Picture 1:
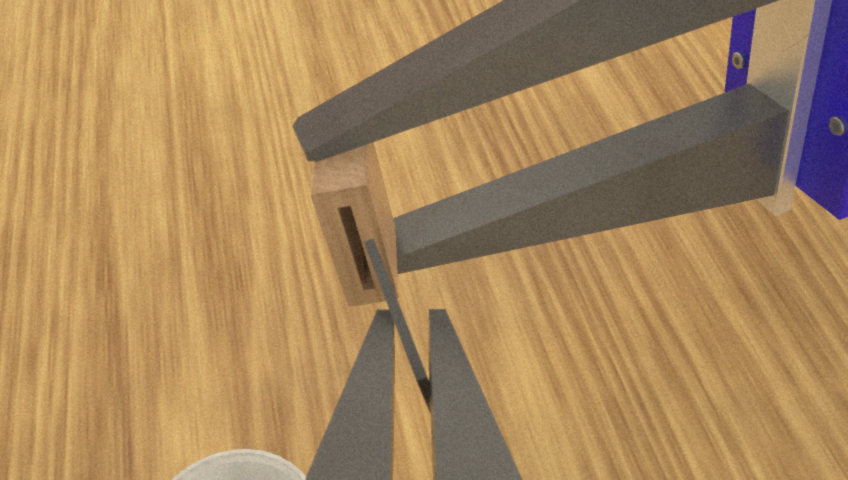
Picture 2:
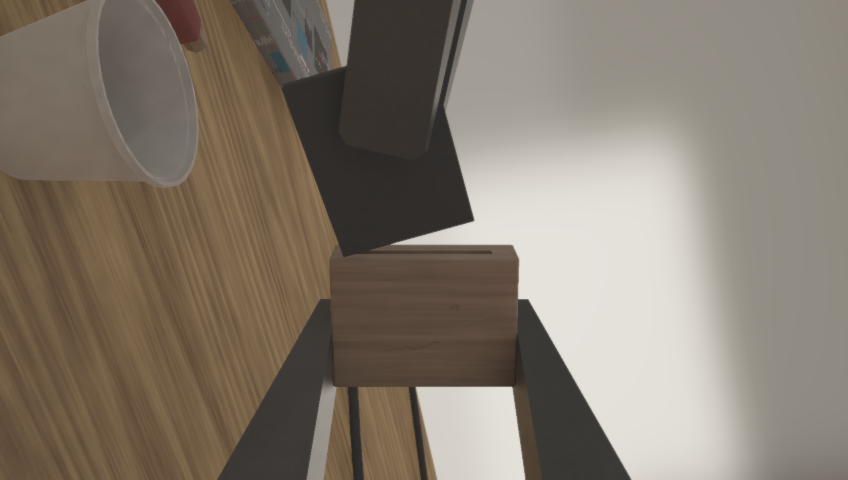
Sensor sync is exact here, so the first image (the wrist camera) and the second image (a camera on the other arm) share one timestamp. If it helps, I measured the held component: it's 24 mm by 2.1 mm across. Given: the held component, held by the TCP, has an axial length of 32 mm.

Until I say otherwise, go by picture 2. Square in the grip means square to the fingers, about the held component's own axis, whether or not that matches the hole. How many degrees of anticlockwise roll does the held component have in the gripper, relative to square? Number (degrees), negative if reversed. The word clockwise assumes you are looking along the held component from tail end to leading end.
+9.3
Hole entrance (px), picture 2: [424, 252]
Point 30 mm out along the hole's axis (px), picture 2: [424, 85]
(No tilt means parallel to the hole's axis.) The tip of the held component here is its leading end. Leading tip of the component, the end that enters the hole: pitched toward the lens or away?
Away
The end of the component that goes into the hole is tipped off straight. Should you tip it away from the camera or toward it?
toward
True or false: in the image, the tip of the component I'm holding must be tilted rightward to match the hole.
False
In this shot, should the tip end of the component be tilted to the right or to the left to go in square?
It should be tilted to the left.
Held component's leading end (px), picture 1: [379, 268]
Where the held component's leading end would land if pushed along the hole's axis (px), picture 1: [379, 256]
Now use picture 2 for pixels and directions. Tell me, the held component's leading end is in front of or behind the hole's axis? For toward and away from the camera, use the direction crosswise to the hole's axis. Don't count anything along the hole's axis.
In front
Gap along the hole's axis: 3.9 mm
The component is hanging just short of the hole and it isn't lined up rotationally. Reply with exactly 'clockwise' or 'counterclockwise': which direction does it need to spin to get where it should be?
clockwise
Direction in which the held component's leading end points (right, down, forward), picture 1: [-0.34, -0.78, 0.53]
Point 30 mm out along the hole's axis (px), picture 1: [356, 360]
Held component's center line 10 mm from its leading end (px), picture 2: [392, 187]
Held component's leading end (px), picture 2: [408, 237]
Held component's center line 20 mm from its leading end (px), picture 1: [410, 349]
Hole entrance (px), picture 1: [357, 250]
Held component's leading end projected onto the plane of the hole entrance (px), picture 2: [408, 258]
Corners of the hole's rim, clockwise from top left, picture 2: [357, 250], [490, 250], [492, 254], [356, 254]
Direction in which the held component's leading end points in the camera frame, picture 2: [0.26, 0.85, 0.46]
